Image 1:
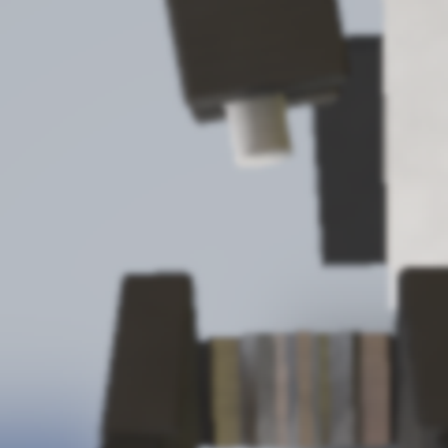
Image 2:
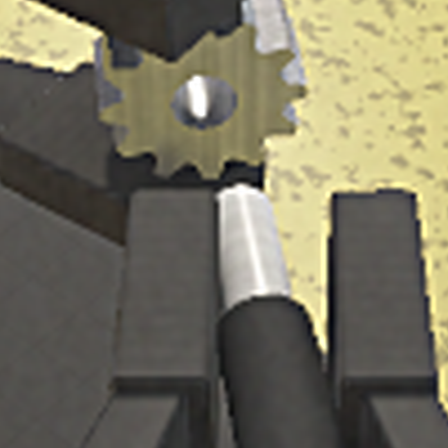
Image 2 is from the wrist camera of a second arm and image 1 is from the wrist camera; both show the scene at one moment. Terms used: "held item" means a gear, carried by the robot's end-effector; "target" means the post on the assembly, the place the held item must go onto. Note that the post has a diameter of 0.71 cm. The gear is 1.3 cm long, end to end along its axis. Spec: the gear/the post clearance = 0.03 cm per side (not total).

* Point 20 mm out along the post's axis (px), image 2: [217, 113]
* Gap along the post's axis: 22.3 mm
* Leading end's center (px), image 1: [296, 337]
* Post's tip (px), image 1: [265, 158]
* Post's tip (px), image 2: [239, 214]
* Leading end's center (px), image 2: [204, 103]
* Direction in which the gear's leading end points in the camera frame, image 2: [0.13, 0.76, -0.64]
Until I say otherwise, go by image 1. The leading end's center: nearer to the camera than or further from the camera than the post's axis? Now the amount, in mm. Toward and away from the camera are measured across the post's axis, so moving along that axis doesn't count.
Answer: Nearer, 1.3 mm
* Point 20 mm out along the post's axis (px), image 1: [294, 320]
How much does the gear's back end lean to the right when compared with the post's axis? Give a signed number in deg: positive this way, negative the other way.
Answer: -9
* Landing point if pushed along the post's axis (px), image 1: [264, 156]
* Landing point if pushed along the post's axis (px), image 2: [227, 214]
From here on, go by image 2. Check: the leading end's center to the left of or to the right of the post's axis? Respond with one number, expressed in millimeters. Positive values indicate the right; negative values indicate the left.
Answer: -1.2
